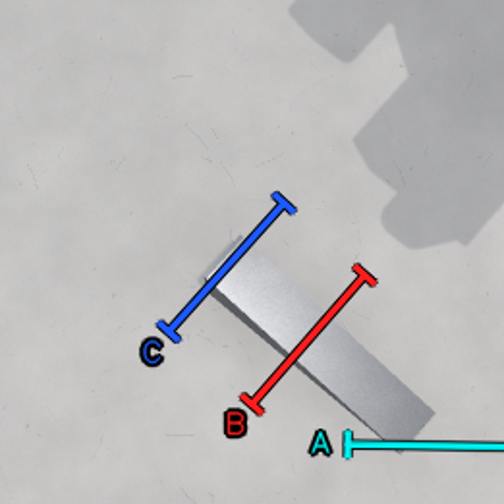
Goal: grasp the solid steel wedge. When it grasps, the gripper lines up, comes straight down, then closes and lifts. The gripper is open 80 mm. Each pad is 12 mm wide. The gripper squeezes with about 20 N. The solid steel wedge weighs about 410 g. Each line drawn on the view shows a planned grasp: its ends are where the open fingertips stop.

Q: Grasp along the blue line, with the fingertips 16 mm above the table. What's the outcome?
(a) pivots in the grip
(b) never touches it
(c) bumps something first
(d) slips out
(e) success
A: e
